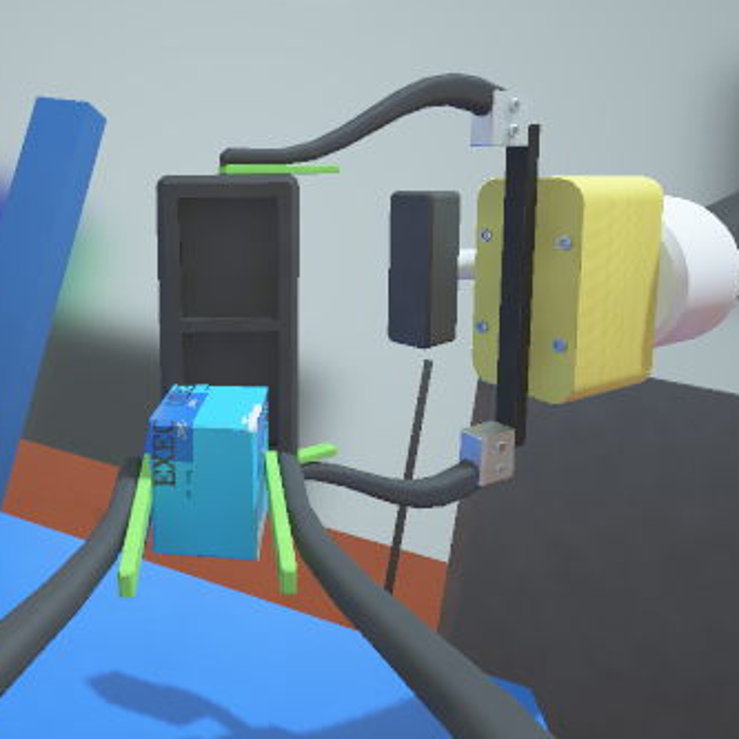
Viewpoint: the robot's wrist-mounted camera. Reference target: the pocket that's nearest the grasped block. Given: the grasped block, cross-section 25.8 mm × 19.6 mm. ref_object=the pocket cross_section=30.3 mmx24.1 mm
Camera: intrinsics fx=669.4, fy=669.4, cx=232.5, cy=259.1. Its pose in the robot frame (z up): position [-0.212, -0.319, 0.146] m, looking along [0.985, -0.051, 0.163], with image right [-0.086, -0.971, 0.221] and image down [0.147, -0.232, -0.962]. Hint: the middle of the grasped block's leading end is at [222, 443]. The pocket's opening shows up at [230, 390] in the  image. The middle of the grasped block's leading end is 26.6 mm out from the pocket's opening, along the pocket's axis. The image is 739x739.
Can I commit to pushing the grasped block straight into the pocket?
Not yet. Swing the grasped block's rear end 9.3° right, pivoting on its leading end. Shift the grasped block 0.24 cm right and 0.27 cm towards the camera. Then push it straight in.

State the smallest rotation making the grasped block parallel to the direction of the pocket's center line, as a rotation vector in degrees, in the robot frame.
[-3, 2, 9]

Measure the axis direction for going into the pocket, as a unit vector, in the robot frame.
[0.96, 0.00, 0.28]

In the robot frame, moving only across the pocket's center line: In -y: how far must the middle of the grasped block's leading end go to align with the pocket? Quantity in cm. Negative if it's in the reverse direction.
0.16
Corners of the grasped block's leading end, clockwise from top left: [179, 386], [264, 389], [264, 500], [181, 495]
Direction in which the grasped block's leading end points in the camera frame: [0.14, -0.12, 0.98]
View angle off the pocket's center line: 18.4°
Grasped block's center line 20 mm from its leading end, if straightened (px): [222, 487]
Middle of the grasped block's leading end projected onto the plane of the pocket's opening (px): [221, 401]
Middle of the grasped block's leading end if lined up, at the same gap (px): [232, 430]
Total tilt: 9.3°
